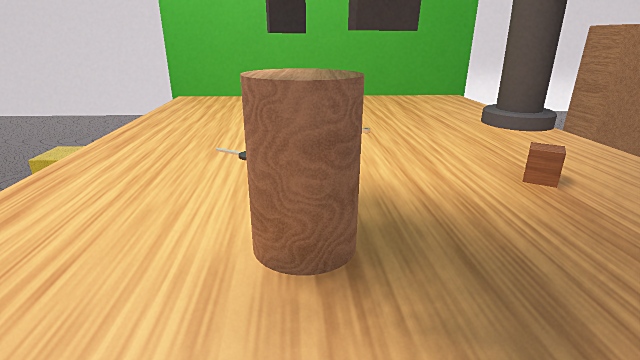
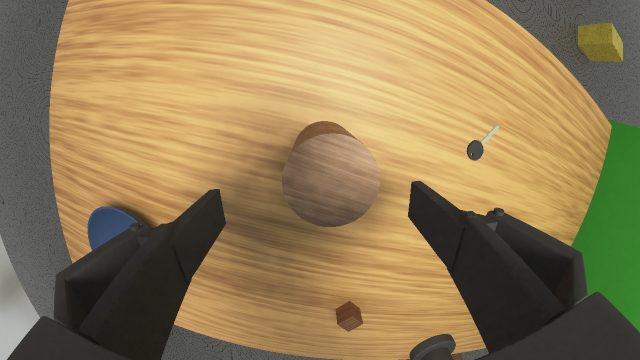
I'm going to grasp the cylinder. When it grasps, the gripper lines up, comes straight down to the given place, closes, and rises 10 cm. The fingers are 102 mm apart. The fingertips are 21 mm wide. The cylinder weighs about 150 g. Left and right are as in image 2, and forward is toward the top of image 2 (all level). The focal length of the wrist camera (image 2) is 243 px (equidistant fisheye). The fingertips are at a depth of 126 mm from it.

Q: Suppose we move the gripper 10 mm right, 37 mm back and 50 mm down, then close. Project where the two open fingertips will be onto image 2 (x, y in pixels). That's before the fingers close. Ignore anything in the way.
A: (263, 223) and (392, 217)

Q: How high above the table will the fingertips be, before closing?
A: 61 mm

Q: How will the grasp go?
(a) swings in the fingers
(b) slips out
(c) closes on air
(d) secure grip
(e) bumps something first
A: c

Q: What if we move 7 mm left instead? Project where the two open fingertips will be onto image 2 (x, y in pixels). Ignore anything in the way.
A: (211, 207) and (398, 200)

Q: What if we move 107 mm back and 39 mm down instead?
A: (259, 297) and (373, 293)

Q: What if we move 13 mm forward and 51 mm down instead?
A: (244, 161) and (385, 155)

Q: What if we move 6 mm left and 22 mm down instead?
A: (225, 192) and (388, 186)
